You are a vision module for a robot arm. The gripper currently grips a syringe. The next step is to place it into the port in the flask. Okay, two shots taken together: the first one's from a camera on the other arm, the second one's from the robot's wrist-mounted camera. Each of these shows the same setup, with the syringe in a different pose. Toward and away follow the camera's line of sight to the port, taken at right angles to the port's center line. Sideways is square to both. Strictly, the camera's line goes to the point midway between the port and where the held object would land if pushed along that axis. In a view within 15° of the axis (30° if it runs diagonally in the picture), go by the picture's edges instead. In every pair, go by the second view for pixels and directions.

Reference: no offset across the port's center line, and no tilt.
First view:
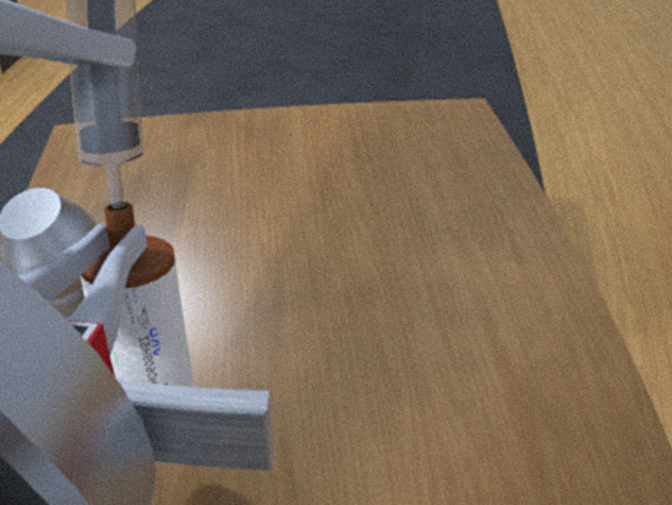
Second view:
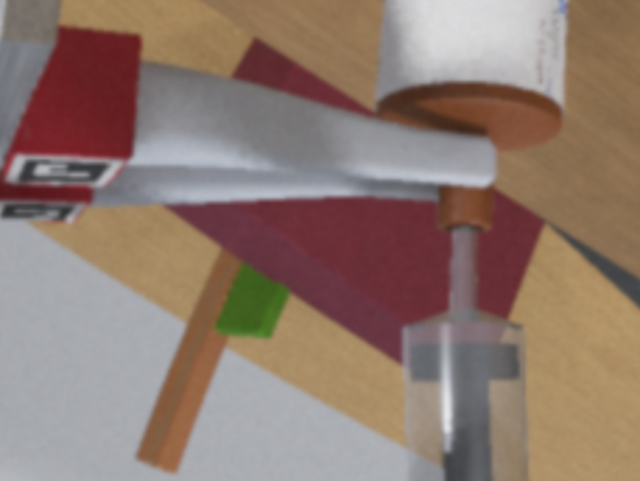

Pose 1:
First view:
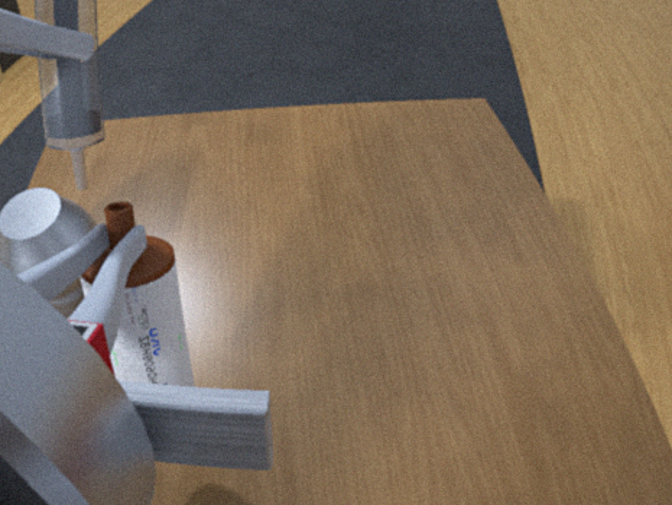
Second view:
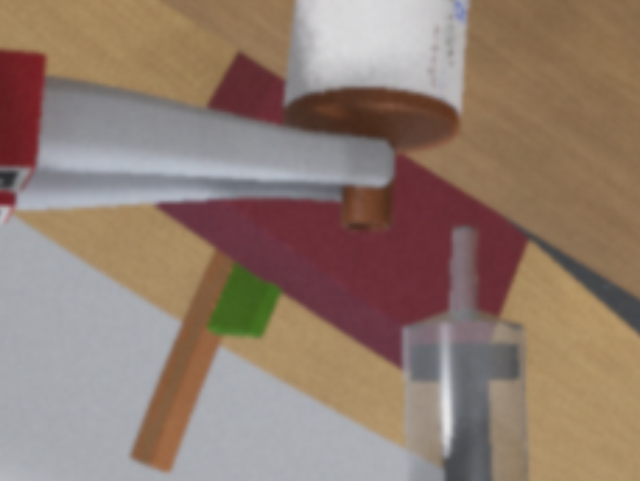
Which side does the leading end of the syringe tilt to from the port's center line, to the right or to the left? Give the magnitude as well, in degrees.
0°
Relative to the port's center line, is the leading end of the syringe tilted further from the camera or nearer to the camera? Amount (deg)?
0°

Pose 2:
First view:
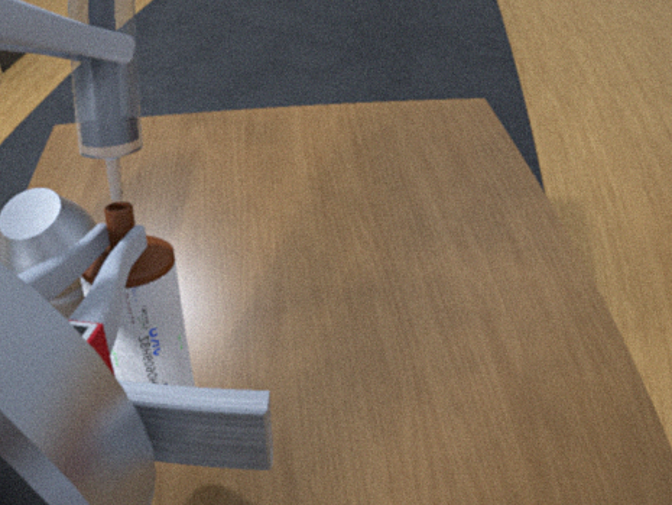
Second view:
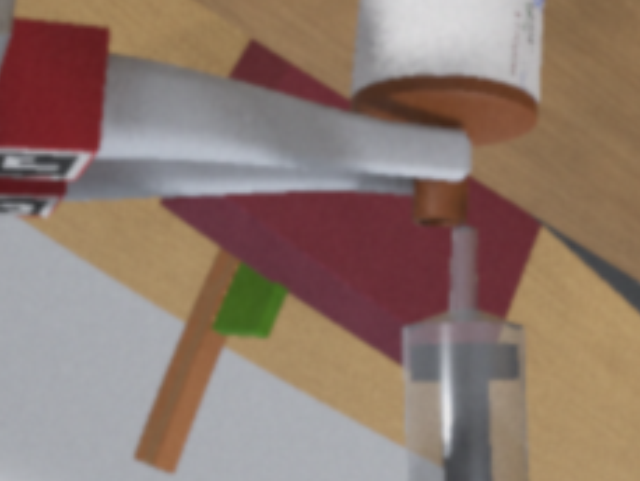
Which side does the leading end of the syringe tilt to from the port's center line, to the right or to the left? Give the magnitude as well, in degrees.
0°
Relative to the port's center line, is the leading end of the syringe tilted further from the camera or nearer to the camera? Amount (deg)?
0°

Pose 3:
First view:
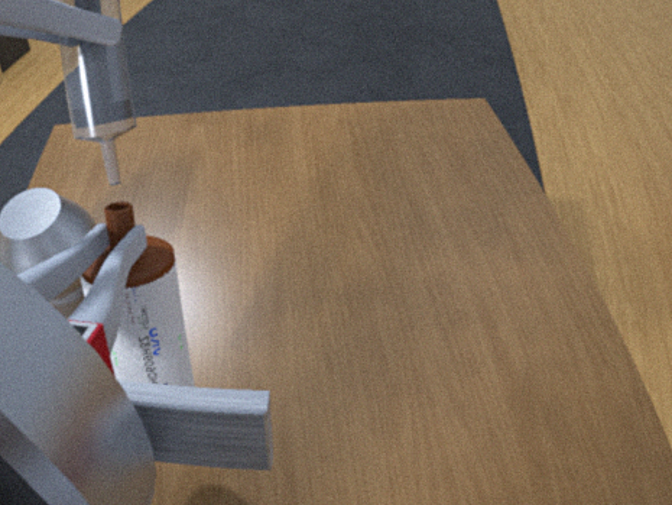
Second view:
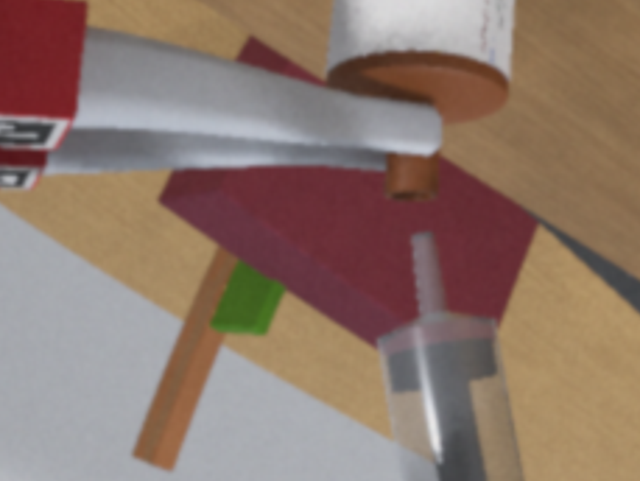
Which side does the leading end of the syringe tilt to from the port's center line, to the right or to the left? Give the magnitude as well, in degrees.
9° left
